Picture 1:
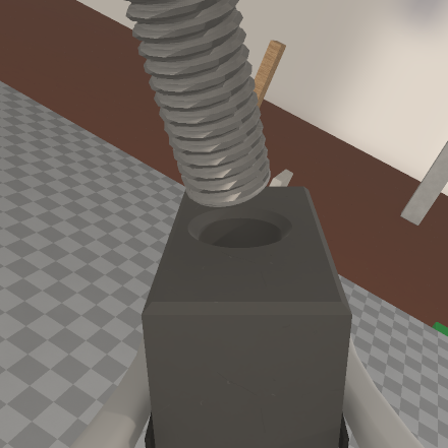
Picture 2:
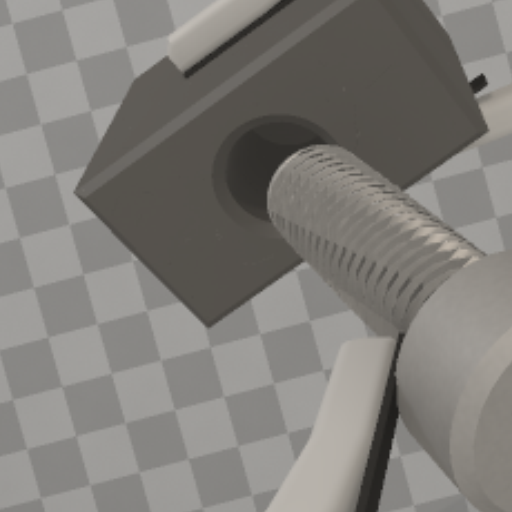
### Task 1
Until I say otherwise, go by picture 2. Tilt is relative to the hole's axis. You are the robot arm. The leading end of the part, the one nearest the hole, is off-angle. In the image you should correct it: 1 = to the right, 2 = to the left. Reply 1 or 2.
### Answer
1
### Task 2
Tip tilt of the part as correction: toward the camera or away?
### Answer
As correction, the tip should be tilted 4° toward the camera.
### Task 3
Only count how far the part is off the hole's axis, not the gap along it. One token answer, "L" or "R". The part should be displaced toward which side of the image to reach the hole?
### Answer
L
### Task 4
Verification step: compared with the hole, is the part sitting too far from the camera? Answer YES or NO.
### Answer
NO
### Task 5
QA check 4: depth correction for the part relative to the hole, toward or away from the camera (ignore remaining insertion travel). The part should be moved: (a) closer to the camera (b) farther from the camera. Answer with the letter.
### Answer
b
